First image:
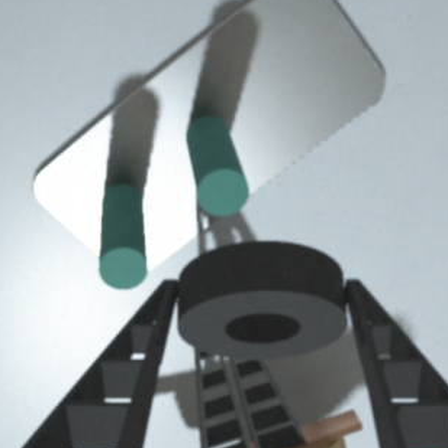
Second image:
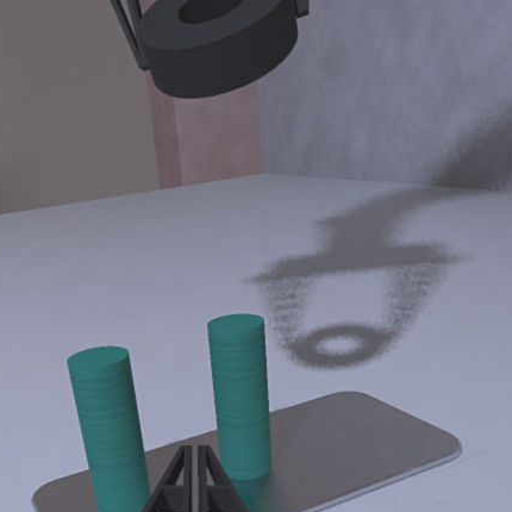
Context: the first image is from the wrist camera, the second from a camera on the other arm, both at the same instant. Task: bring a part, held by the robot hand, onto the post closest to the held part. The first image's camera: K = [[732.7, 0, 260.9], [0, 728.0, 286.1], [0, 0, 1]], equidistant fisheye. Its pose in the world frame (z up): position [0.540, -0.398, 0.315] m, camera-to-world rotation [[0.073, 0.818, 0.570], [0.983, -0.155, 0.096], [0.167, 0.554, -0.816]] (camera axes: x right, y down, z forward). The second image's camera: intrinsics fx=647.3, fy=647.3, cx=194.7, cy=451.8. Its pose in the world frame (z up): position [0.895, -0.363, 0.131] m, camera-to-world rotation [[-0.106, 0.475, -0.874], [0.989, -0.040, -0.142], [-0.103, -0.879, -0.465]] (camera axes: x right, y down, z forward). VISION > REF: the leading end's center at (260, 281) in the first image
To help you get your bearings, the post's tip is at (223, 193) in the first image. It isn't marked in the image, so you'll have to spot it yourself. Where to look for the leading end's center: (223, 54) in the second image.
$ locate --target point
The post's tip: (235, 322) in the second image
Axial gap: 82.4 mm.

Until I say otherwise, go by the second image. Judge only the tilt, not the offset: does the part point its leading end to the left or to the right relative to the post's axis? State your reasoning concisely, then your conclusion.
Leading end at (223, 54)
10 mm back along its center line: (215, 20)
If it were straight, that would be at (221, 16)
The difference has a component of 5.9 px to the left
At about 3.3 px/mm, that's 5.9 / 3.3 = 1.8 mm
Its back end leans asin(1.8 / 10) = 10° that way, so its leading end points to the right
So: right
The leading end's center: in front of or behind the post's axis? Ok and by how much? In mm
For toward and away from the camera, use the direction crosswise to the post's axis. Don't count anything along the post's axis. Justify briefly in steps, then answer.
The second image: leading end at (223, 54), post at (235, 322)
The first image: leading end at (260, 281), post at (223, 193)
Let g be the gap along the axis, d the offset away from the second image's camera, and s the offset to the right in the second image
s ≈ 2.6 mm
In the second image it looks 82.5 mm out along the axis: 0.96 g + 0.29 d = 82.5
In the first image it looks 27.0 mm out along the axis: 0.46 g - 0.89 d + 0.06 s = 27.0
Solving: g = 82.2 mm, d = 12.3 mm
So: 12.3 mm behind
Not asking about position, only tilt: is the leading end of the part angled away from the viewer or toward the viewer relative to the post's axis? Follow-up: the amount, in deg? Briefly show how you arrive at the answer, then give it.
If it were straight, the part would be seen about 93° from end-on
It's seen about 66° from end-on
Its back end leans 93 - 66 = 27° toward the viewer, so its leading end points away from the viewer
So: 27° away
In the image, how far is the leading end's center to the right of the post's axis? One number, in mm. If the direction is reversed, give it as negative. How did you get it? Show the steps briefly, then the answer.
Leading end at (223, 54), post at (235, 322)
Gap along the axis ≈ 82.4 mm
Pushed straight on, it lands at (242, 311)
Its miss has a component of 7.2 px to the right
Scale that way ≈ 2.75 px/mm
Offset = 7.2 / 2.75 = 2.6 mm
So: 2.6
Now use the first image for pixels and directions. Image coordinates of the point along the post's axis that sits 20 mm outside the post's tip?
(230, 217)
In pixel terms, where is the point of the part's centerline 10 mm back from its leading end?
(262, 313)
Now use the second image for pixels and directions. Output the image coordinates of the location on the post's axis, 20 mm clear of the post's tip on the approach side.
(231, 265)
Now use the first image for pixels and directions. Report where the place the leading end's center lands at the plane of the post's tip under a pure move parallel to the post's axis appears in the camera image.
(224, 163)
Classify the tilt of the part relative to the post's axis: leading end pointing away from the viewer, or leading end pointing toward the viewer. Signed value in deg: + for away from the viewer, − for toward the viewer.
-27
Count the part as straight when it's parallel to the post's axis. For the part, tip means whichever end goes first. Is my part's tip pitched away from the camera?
No.
